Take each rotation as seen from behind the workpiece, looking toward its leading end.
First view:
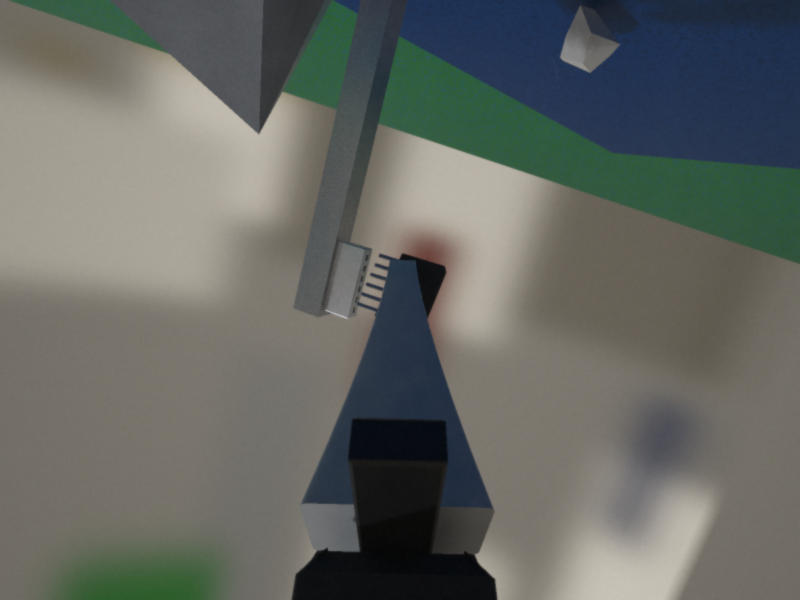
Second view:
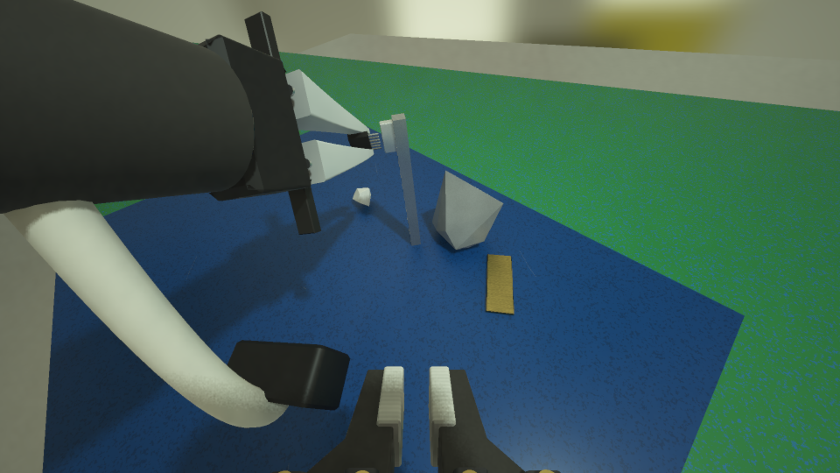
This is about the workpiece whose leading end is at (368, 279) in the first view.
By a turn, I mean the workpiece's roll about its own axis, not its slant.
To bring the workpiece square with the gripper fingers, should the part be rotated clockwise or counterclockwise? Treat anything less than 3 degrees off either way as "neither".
Clockwise
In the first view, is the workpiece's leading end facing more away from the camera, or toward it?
Away
